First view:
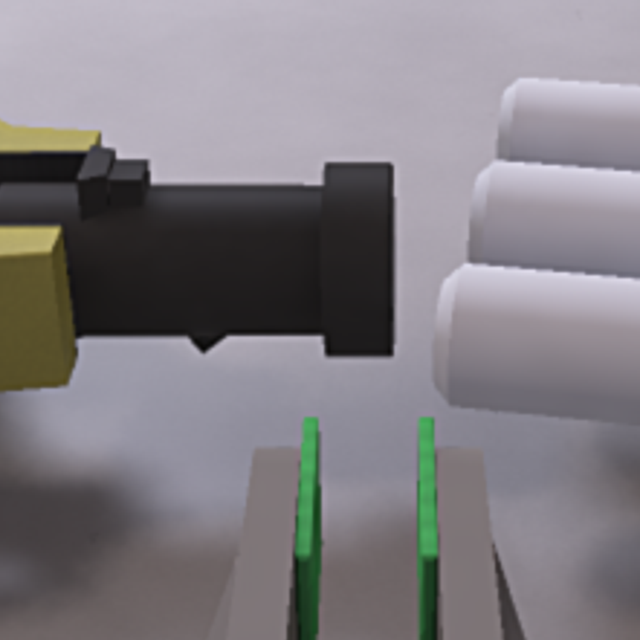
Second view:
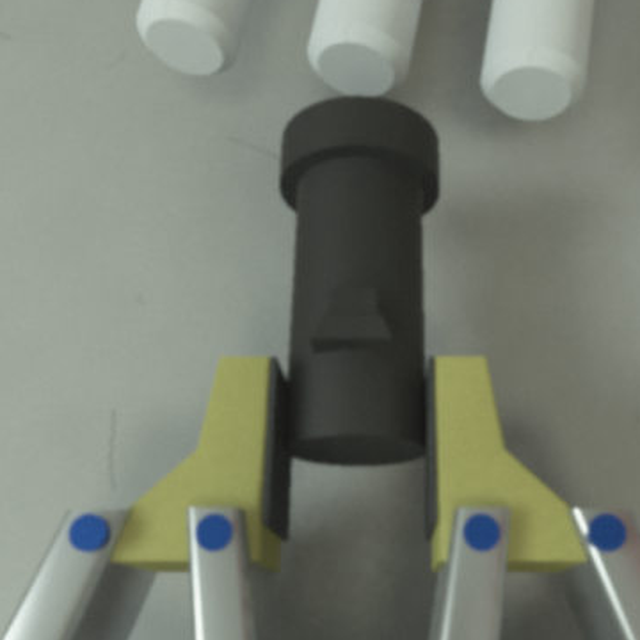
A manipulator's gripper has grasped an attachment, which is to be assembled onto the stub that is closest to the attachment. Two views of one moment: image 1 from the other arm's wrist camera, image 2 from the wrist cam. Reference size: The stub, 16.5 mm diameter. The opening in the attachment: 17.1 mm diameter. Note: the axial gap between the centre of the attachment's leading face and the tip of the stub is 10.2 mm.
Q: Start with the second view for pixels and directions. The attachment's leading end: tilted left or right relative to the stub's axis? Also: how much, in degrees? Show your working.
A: Leading end at (360, 145)
50 mm back along its center line: (355, 446)
If it were straight, that would be at (298, 440)
The difference has a component of 57.3 px right
At about 7.08 px/mm, that's 57.3 / 7.08 = 8.1 mm
Its back end leans asin(8.1 / 50) = 9° that way, so its leading end points left
=> 9° left
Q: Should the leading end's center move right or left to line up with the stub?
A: Left
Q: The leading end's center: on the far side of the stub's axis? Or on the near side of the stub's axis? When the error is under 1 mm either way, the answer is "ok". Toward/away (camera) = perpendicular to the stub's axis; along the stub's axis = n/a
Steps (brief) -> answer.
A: The second view: leading end at (360, 145), stub at (355, 71)
The first view: leading end at (393, 259), stub at (475, 222)
Let g be the gap along the axis, d the offset away from the second view's camera, and s the offset to the right in the second view
s ≈ 3.3 mm
In the second view it looks 10.8 mm out along the axis: 0.77 g + 0.64 d - 0.01 s = 10.8
In the first view it looks 10.2 mm out along the axis: 0.99 g - 0.07 d + 0.09 s = 10.2
Solving: g = 10.3 mm, d = 4.5 mm
=> Far side
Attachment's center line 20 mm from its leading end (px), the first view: (240, 260)
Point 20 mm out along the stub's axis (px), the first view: (323, 209)
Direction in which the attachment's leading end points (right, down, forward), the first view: [1.00, 0.00, -0.02]
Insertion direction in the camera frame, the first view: [0.98, 0.09, -0.16]
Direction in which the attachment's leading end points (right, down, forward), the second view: [0.00, -0.95, 0.32]
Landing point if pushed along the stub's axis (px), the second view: (371, 94)
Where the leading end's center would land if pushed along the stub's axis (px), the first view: (471, 266)
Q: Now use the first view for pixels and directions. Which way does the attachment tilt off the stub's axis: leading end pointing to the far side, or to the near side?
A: Far side
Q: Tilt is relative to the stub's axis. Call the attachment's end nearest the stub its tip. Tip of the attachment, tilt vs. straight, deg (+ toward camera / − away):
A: -8°
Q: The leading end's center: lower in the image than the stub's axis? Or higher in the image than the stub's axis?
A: Lower
